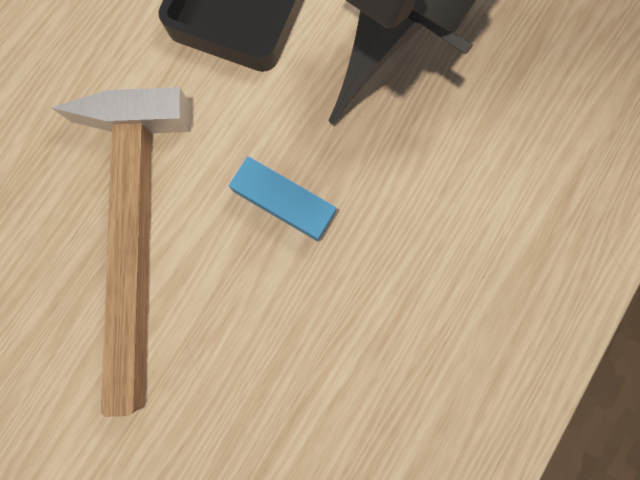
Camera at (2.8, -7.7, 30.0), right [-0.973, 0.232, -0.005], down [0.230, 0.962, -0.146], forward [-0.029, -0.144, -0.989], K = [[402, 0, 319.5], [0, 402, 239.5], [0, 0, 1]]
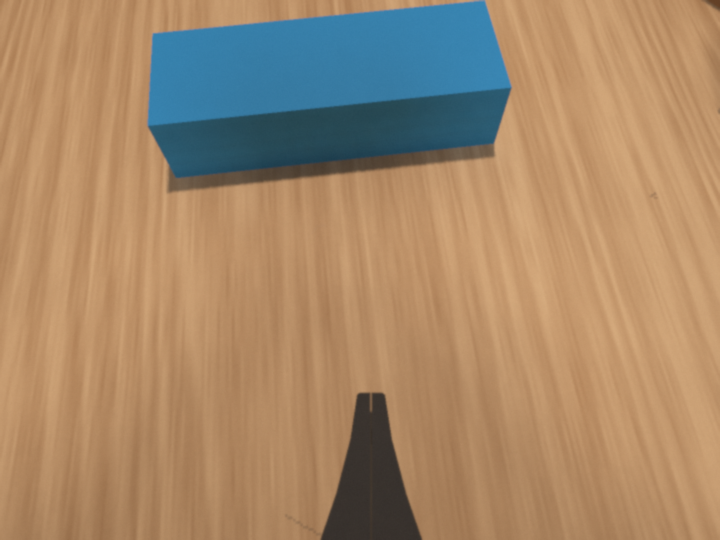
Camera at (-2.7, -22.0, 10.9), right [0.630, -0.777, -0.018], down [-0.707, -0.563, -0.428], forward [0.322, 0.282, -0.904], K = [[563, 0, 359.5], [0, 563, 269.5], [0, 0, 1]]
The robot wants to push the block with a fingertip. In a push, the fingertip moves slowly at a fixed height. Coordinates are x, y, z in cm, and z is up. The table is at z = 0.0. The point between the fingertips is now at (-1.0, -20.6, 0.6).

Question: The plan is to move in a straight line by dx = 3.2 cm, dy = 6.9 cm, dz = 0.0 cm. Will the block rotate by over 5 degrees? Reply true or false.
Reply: true

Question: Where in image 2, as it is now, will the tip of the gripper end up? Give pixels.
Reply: (228, 109)

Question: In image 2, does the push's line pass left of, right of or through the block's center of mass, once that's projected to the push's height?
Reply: Left of it
